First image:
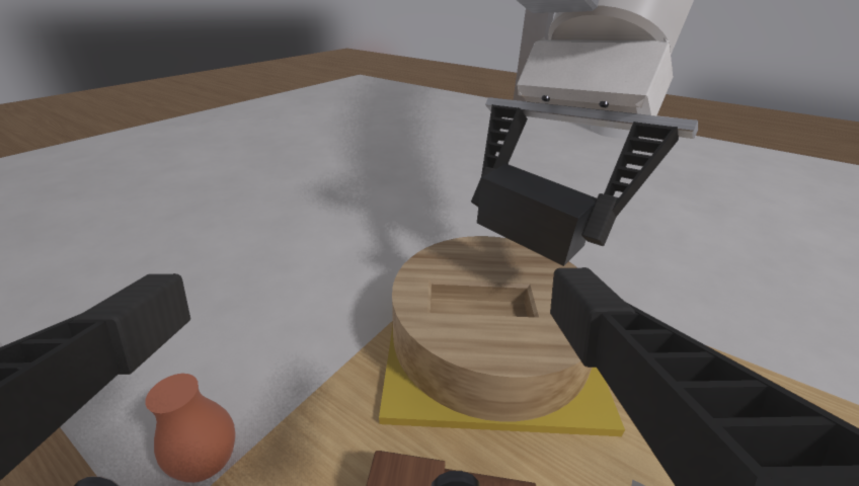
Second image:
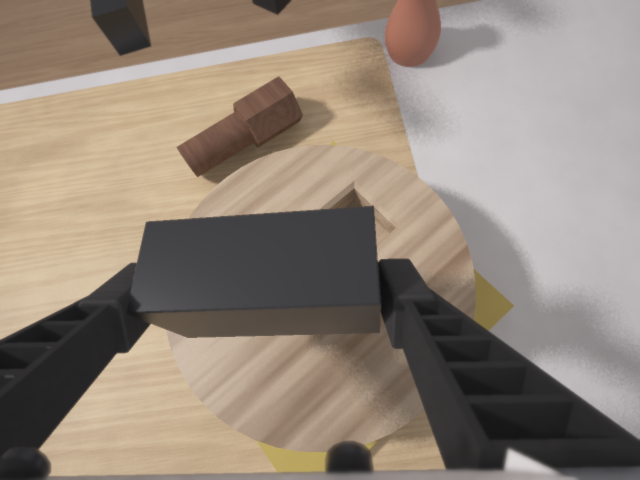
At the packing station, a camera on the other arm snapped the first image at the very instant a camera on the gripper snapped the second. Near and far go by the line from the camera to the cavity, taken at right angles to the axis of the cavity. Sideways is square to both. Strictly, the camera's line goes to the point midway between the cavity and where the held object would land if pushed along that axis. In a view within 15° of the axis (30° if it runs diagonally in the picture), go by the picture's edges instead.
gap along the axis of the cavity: 38 mm
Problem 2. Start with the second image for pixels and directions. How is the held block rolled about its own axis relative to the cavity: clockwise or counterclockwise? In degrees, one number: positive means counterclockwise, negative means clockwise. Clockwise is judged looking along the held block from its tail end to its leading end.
-40
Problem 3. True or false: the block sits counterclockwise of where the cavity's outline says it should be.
False.
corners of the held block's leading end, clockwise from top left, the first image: [477, 223], [499, 208], [583, 246], [563, 266]
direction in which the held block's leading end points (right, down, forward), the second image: [0.14, 0.41, 0.90]
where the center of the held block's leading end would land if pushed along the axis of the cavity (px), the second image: [299, 315]
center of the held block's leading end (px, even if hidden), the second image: [282, 296]
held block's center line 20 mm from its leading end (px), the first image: [534, 206]
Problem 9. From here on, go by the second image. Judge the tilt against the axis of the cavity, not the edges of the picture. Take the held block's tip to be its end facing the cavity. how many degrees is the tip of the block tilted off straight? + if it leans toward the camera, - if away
+5°
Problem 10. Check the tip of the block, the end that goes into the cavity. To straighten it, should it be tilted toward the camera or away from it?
Away from it
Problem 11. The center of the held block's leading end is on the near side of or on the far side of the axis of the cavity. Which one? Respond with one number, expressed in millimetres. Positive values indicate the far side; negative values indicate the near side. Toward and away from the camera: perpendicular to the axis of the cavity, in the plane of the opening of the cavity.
-22
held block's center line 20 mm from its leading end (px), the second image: [265, 275]
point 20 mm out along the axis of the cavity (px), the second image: [318, 232]
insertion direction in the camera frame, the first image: [-0.02, 0.83, 0.56]
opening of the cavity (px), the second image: [322, 249]
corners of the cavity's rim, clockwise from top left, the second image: [248, 273], [354, 186], [396, 226], [287, 320]
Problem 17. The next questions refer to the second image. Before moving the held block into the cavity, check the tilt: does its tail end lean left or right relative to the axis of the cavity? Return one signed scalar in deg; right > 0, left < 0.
-1
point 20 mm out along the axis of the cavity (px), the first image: [484, 272]
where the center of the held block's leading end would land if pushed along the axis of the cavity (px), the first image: [518, 283]
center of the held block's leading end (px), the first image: [528, 234]
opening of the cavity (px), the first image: [480, 297]
